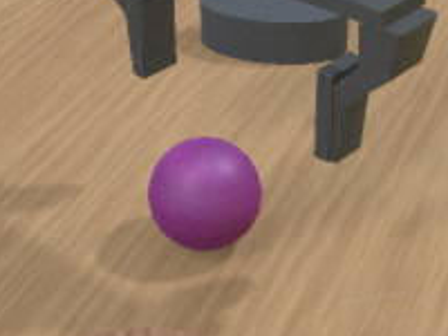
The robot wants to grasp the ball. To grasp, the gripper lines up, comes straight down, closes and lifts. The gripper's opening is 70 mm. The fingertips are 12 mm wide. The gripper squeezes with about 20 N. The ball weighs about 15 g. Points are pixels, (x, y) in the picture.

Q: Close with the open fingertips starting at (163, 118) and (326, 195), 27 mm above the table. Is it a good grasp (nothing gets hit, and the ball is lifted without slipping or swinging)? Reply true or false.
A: false
